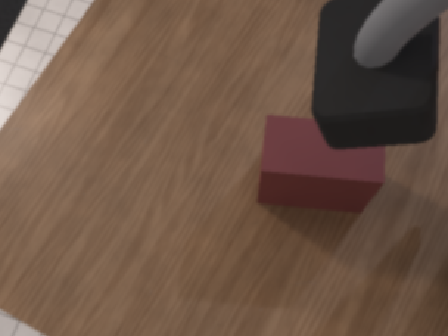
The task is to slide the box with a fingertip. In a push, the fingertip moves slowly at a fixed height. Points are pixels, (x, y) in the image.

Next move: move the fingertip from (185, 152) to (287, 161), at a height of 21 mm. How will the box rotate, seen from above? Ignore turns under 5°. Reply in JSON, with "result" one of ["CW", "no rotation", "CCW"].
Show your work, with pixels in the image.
In the image, it goes mostly right.
The center of mass is at (317, 167).
The push's line passes through the center of mass.
Pushing right, through the center of mass, slides it with almost no turn.
Answer: {"result": "no rotation"}
